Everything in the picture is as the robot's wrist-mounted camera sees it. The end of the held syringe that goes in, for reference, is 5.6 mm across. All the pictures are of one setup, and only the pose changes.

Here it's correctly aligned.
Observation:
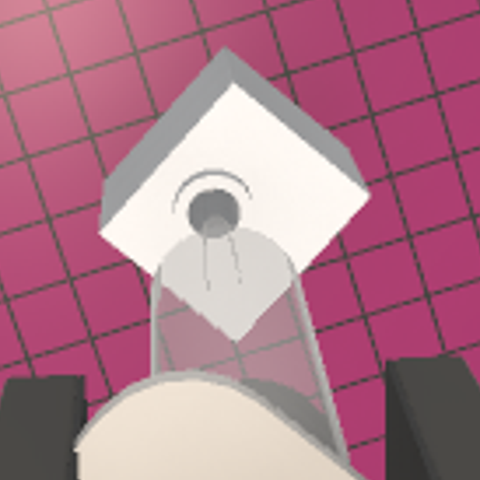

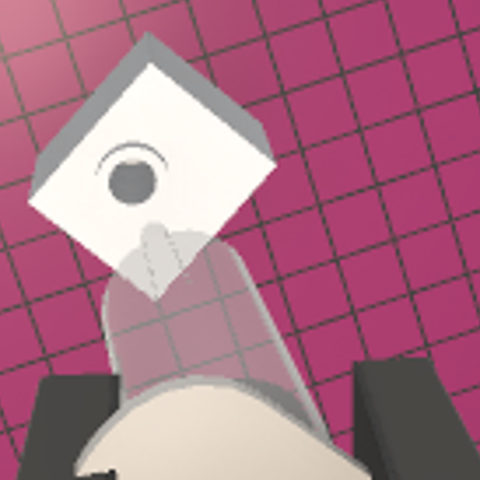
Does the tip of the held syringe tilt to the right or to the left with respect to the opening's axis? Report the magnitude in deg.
8° left
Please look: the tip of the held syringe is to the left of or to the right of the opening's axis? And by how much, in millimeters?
3.4 mm right

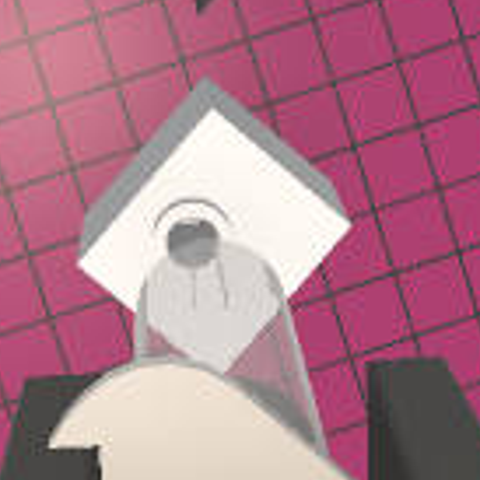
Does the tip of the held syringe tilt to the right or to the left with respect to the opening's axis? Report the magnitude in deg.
0°
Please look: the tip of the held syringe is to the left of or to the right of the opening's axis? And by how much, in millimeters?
1.8 mm right

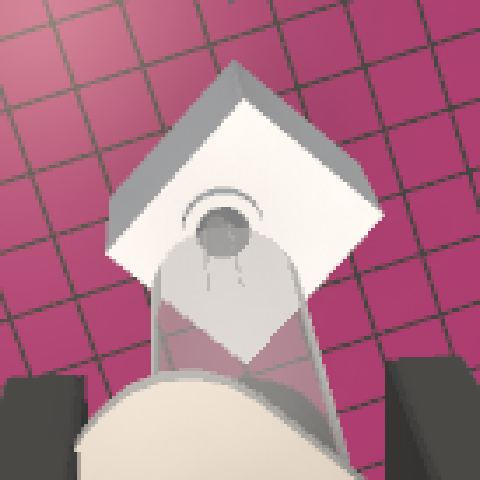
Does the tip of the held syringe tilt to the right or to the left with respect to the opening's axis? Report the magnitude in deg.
0°
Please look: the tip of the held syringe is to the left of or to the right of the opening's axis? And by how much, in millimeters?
1.0 mm left

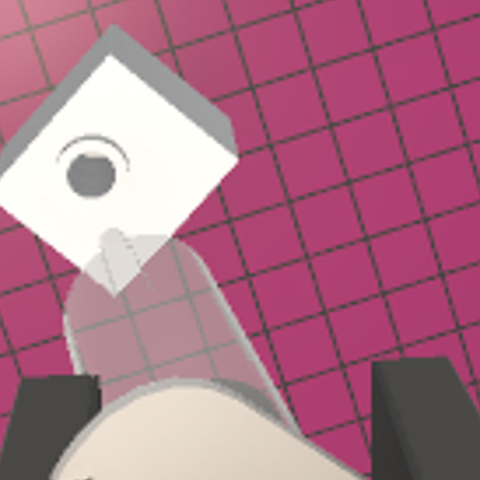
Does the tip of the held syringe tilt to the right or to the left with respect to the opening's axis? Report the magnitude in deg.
14° left
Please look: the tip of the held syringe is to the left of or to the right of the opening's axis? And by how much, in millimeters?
4.7 mm right

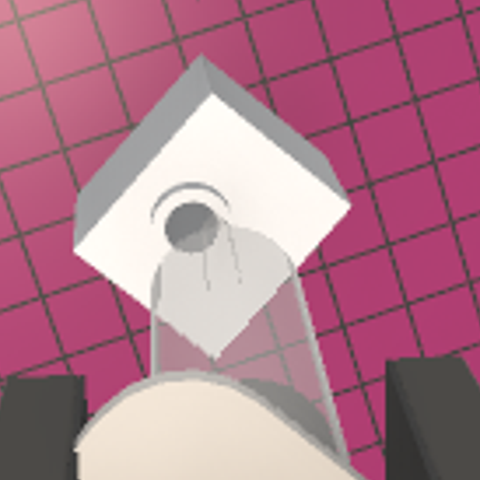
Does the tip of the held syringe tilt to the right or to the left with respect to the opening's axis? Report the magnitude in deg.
2° right
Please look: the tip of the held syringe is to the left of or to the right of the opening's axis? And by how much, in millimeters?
4.1 mm right

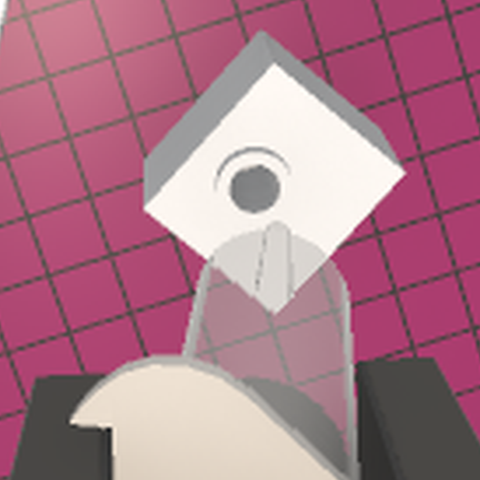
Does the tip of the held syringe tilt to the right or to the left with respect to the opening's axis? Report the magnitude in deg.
10° right
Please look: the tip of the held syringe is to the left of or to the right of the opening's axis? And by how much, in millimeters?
2.1 mm right

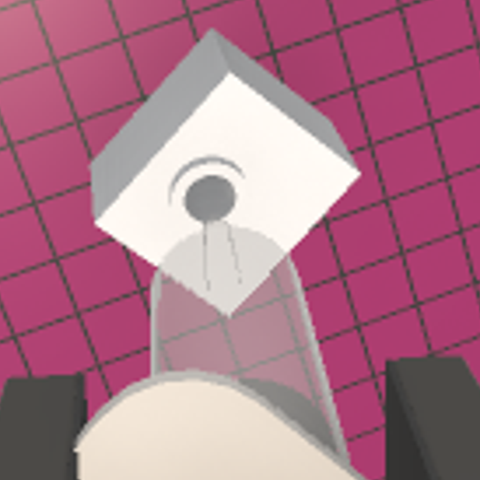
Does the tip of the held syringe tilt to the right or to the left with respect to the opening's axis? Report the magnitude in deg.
4° right
